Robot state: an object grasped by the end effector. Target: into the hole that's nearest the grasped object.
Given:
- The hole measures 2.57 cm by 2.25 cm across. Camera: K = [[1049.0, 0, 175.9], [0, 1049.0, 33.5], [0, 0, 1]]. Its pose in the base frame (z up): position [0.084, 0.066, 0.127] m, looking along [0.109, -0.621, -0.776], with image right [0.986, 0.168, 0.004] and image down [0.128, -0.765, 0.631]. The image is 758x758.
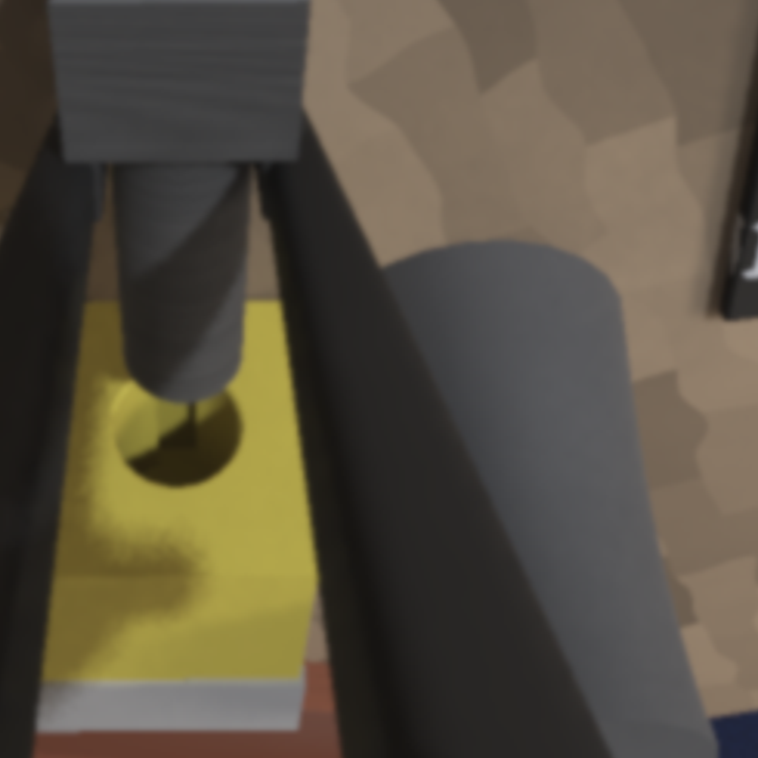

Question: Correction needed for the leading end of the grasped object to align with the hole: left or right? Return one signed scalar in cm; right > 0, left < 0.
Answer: -0.12
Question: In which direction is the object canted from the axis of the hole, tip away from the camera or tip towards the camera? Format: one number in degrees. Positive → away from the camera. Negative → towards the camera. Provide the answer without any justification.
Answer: 0
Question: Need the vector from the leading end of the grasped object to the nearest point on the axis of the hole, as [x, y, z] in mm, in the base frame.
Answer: [-1.2, -0.2, 0.6]
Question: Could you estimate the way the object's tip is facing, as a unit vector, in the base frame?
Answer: [0.18, -0.98, 0.01]
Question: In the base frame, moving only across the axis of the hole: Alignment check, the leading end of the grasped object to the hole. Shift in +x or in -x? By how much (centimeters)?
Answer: -x, 0.12 cm
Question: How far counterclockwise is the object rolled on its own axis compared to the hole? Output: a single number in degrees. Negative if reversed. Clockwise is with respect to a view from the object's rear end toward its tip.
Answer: 0
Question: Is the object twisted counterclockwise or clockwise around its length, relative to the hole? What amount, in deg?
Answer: 0°
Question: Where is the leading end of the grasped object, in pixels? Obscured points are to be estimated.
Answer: (183, 353)
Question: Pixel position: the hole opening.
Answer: (176, 423)
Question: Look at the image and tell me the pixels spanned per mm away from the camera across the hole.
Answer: 5.2
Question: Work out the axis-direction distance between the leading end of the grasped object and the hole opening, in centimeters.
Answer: 2.01 cm
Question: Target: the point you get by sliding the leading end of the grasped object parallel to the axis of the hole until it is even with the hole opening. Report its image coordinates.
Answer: (183, 420)
